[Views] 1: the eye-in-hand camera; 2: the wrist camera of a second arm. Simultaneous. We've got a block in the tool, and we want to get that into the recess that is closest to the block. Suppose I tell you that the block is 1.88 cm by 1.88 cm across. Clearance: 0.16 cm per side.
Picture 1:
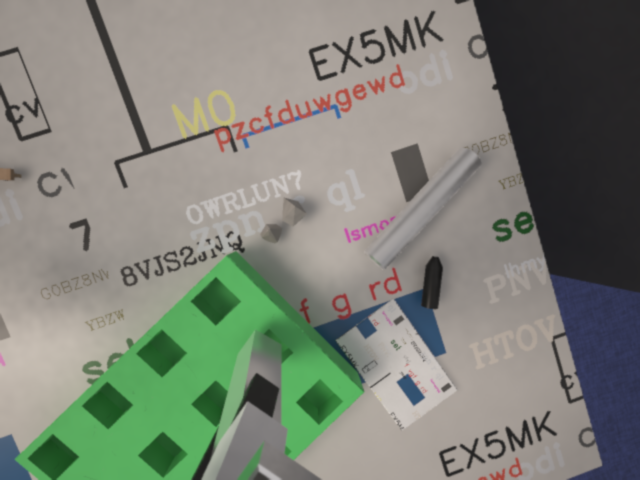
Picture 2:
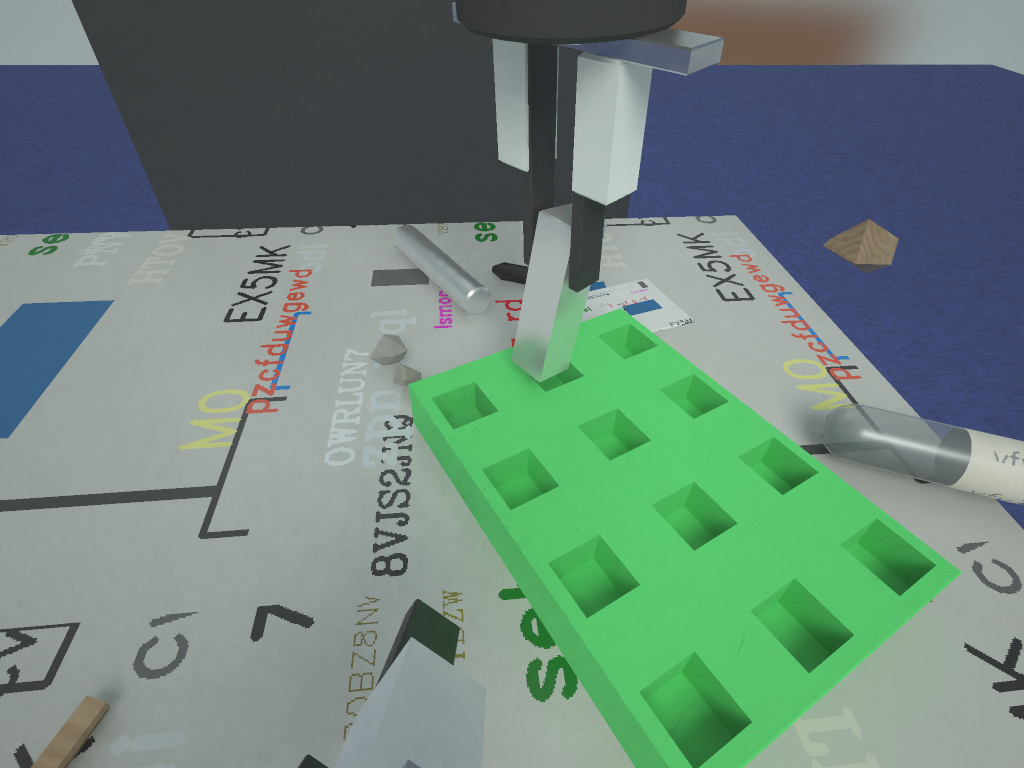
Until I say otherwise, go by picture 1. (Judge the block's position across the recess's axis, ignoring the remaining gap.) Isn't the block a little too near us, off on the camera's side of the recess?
Yes
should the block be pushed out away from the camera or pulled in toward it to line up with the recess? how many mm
pushed out away from the camera, 3.8 mm
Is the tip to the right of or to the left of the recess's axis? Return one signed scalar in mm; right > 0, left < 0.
-6.1
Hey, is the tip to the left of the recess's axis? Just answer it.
Yes
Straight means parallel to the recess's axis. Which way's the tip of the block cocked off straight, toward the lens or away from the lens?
Toward
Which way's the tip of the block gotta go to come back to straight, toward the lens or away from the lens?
Away
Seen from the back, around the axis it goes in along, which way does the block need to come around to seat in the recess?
Clockwise
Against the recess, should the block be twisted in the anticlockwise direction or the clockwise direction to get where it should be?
clockwise
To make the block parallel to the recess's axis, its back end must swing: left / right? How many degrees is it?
Left, 6°
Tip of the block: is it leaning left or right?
Left.
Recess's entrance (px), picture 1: (268, 352)
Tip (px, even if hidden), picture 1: (259, 348)
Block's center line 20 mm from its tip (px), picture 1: (257, 368)
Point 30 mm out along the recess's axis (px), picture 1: (262, 378)
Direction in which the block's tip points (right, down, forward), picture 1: [-0.13, -0.17, 0.98]
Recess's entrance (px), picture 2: (551, 370)
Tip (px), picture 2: (539, 365)
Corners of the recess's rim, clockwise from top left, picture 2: (520, 364), (557, 350), (584, 376), (545, 391)
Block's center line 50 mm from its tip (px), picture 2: (561, 269)
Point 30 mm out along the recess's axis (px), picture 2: (556, 318)
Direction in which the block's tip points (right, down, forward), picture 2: [-0.15, 0.76, 0.63]
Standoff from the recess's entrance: 5.6 mm
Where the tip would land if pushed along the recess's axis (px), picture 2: (538, 375)
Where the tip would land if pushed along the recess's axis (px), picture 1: (261, 344)
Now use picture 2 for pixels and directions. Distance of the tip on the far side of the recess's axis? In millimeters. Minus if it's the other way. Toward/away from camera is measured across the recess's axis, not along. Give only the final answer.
-4.1
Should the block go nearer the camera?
No
